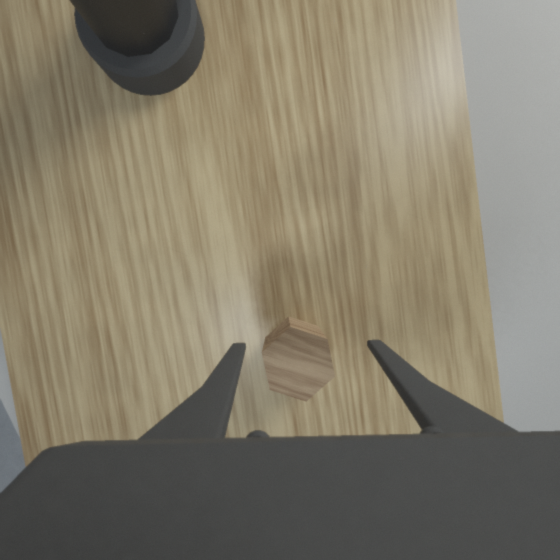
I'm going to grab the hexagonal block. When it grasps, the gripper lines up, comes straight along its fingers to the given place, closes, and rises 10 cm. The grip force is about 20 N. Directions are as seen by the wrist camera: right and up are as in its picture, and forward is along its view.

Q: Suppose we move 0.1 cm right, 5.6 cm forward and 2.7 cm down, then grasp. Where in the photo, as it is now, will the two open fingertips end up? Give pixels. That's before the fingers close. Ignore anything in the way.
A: (259, 359) and (338, 358)

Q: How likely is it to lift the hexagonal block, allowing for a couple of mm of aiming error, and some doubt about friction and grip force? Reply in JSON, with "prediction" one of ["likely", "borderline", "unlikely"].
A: {"prediction": "likely"}
